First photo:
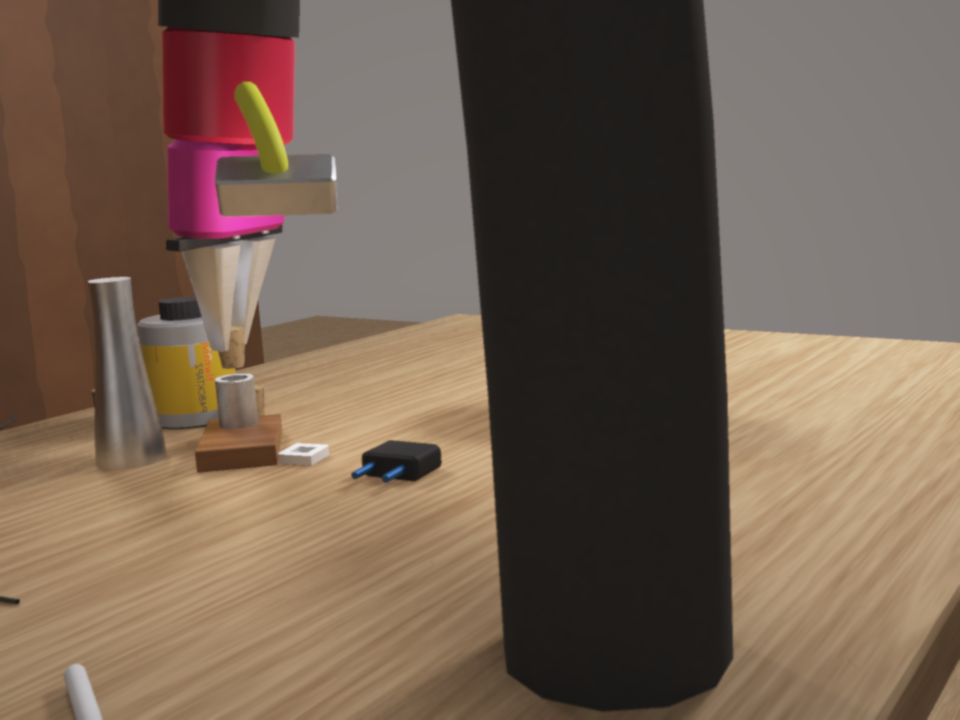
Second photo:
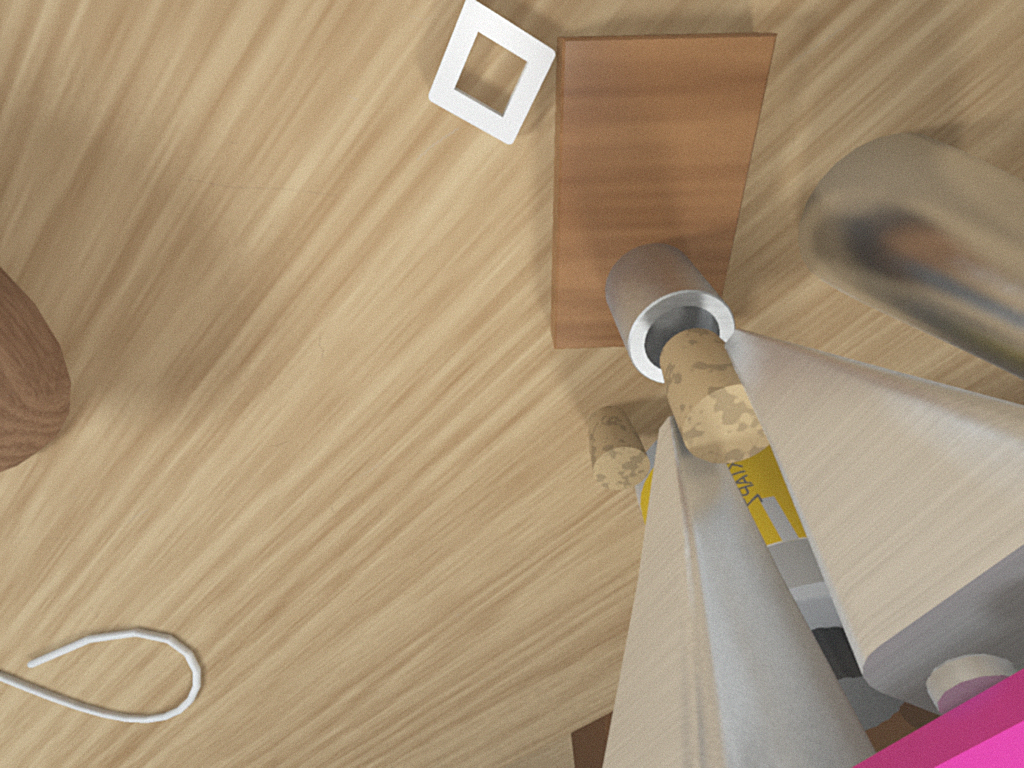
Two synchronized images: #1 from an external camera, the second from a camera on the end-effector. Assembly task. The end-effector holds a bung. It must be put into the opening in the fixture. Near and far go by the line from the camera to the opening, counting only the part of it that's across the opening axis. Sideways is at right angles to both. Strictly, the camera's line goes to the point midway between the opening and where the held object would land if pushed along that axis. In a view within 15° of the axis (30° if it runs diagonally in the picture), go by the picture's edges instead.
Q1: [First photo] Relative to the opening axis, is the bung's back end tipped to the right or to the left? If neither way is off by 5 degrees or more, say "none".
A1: none
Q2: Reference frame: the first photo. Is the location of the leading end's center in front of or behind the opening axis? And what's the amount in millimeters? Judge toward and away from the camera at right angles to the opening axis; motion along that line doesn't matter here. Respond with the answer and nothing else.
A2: 0 mm
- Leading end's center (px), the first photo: [233, 366]
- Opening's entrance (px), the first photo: [234, 377]
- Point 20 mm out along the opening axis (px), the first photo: [230, 345]
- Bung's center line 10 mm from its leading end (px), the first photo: [231, 350]
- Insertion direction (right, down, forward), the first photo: [0.05, 0.98, 0.20]
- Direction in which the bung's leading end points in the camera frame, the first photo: [0.05, 0.98, 0.20]
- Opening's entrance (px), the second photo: [681, 340]
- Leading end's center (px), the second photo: [691, 356]
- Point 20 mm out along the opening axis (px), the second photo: [713, 391]
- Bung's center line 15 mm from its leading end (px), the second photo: [716, 397]
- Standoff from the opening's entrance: 7 mm
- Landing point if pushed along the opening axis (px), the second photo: [681, 340]
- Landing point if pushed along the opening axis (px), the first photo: [234, 377]
